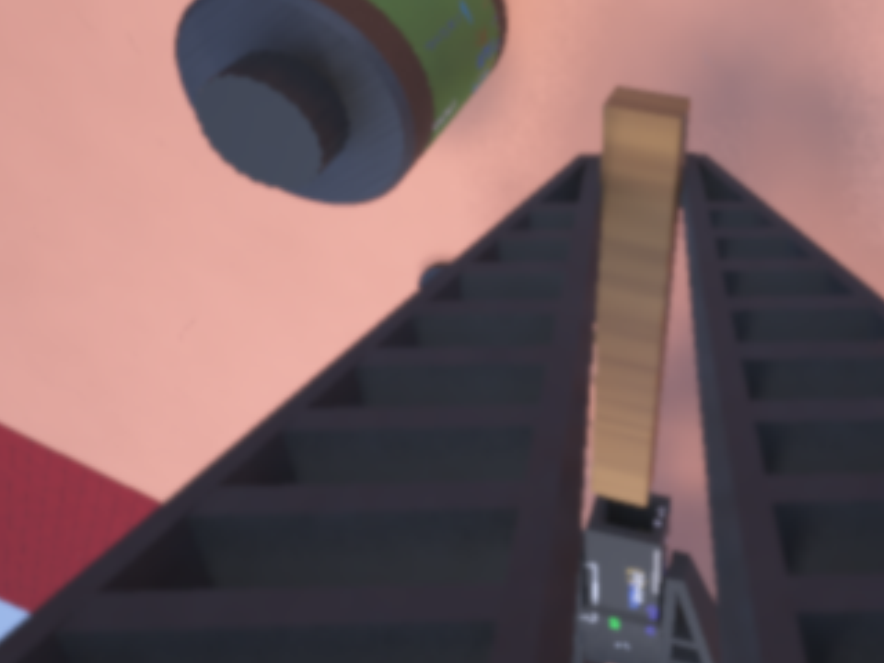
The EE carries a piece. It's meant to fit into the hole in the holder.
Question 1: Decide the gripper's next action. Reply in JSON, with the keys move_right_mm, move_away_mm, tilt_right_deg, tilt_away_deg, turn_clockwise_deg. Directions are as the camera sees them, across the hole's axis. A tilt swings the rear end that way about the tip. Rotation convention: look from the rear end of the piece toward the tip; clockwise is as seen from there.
{"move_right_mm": 1.3, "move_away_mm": -1.1, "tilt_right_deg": -2, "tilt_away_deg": -3, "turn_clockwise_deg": -1}

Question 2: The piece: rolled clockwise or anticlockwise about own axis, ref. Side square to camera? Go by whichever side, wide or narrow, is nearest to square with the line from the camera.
Clockwise

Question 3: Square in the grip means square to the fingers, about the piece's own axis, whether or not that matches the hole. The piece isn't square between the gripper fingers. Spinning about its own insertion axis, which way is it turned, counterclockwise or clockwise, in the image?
clockwise

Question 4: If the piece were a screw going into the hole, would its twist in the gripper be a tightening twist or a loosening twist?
It would be a tightening twist of 15 degrees.
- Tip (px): (622, 484)
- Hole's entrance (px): (628, 512)
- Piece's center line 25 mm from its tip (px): (628, 403)
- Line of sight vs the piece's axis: 37 deg
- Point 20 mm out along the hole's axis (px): (629, 456)
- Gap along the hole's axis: 0.009 m
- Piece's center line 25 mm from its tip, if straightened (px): (622, 408)
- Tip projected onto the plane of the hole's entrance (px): (622, 508)
